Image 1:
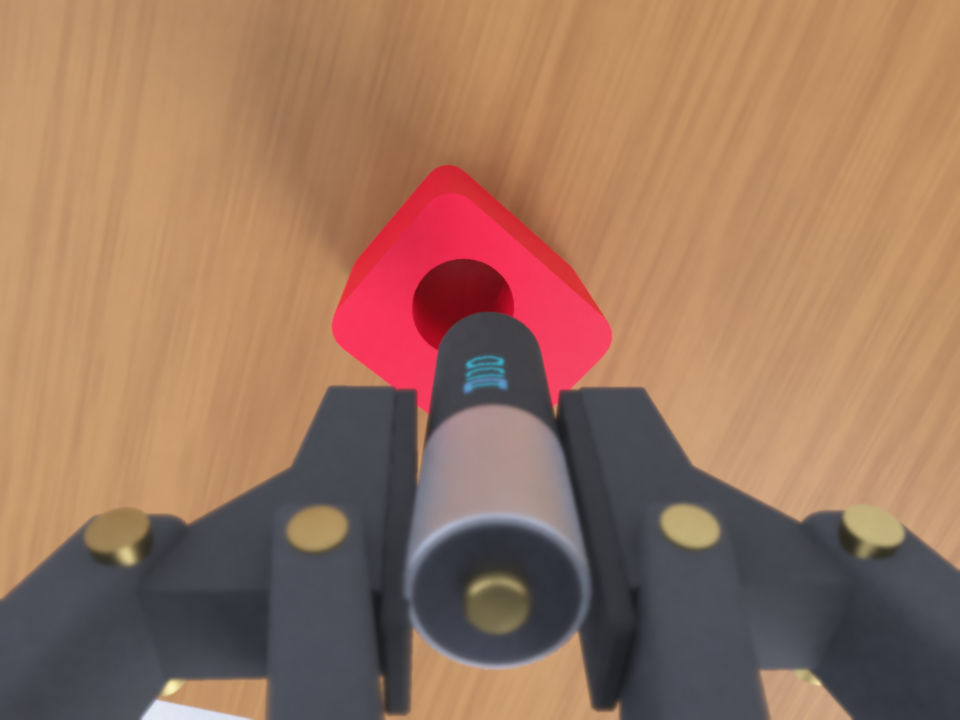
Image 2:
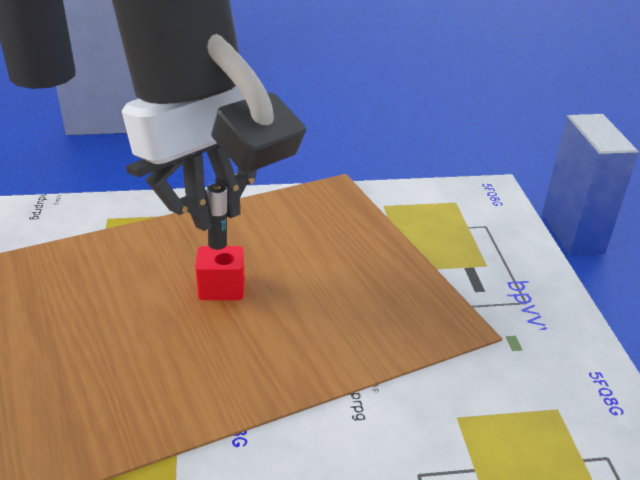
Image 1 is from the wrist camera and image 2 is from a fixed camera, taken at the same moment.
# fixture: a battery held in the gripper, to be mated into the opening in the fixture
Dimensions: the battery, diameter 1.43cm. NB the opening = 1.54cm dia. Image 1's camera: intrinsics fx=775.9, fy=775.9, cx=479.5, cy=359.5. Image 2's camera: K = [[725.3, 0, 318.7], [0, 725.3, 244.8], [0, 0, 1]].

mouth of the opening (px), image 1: (463, 308)
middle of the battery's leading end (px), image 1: (489, 361)
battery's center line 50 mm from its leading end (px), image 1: (497, 597)
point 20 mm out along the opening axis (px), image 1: (468, 356)
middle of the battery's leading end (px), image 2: (217, 244)
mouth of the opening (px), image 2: (224, 259)
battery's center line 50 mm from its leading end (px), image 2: (216, 188)
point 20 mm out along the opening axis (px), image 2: (223, 238)
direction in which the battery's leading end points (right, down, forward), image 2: [-0.07, 0.82, 0.57]
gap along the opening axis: 13 mm
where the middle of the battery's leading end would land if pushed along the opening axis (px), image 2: (218, 258)
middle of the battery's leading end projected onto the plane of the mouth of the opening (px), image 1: (483, 328)
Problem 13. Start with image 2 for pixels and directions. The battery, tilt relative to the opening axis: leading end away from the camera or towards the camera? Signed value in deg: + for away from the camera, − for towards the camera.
-1.3
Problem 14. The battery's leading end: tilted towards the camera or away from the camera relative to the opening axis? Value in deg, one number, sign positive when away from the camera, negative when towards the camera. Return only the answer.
-1.3
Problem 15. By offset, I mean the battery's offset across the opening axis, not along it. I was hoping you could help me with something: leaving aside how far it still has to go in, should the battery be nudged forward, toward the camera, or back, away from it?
forward
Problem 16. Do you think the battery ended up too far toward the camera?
No
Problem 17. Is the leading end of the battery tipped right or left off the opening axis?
left
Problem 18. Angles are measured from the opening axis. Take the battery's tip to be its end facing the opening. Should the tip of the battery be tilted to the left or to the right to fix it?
The tip should be tilted to the right.
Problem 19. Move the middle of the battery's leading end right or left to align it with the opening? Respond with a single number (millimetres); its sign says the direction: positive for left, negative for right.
-4
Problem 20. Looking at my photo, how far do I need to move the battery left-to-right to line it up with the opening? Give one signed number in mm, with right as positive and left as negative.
+4 mm
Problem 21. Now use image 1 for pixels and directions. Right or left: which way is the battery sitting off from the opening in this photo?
right
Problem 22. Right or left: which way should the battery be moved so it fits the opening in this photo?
left
